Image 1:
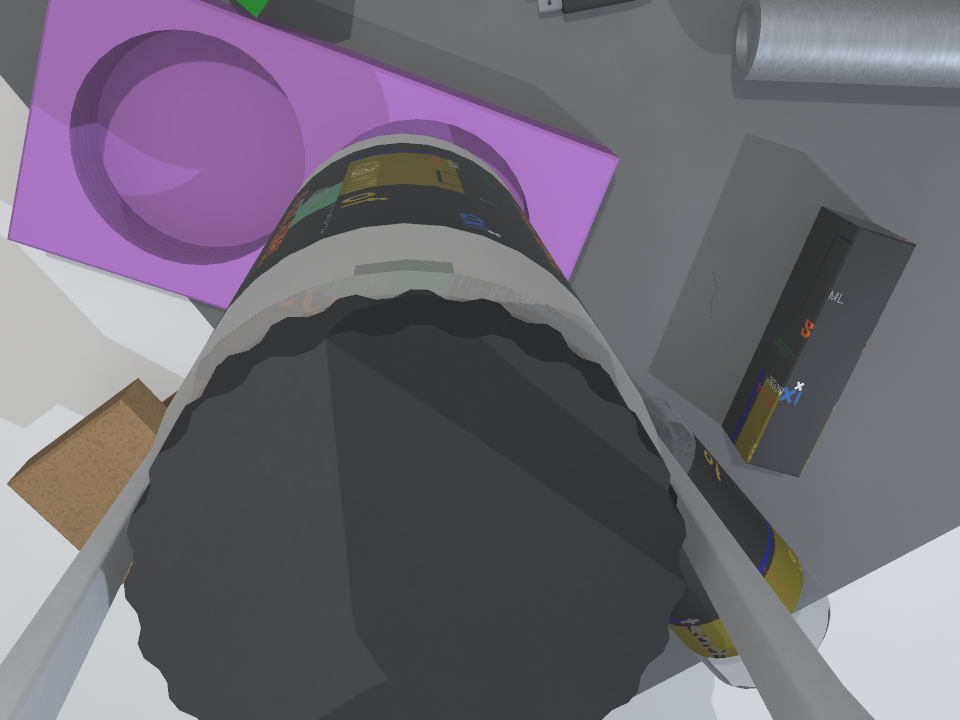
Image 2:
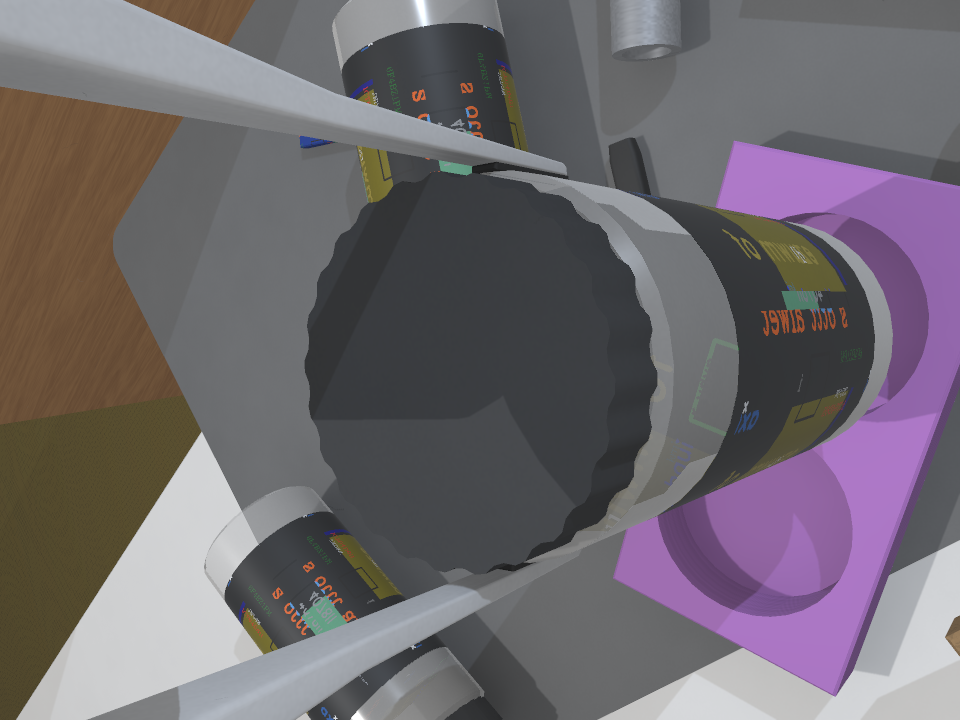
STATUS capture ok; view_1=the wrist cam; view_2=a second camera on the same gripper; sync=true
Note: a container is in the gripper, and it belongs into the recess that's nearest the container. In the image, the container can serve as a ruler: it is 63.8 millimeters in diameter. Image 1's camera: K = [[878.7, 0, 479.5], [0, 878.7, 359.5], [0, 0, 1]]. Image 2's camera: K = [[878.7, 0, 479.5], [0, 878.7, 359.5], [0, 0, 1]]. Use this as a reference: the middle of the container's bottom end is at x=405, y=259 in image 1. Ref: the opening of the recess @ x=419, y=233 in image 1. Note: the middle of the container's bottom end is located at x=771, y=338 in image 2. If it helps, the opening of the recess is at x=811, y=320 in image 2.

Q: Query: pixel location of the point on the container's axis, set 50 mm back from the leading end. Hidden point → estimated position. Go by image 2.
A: x=695, y=346
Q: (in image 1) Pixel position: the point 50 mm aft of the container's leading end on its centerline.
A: x=407, y=320
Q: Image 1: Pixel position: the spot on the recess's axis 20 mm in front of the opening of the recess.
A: x=417, y=251
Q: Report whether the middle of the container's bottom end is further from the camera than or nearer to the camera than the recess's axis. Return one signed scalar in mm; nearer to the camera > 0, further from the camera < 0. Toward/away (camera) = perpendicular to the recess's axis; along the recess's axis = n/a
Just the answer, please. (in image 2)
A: -2
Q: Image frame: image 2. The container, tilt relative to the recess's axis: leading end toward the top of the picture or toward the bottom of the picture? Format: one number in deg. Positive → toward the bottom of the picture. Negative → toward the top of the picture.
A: 3
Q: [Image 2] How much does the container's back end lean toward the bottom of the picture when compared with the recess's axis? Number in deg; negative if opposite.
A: -3
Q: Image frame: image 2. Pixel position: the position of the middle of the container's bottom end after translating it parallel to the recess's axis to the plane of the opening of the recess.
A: x=807, y=328
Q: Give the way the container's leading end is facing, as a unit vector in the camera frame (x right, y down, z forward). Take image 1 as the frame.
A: [-0.08, -0.36, 0.93]
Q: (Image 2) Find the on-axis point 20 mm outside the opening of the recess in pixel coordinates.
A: x=790, y=324
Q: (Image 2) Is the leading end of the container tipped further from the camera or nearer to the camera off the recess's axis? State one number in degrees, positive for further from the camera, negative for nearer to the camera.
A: 0
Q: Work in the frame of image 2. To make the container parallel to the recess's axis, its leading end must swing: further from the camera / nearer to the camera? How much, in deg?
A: 0°
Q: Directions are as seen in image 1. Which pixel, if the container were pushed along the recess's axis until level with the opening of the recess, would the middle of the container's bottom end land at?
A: x=410, y=228
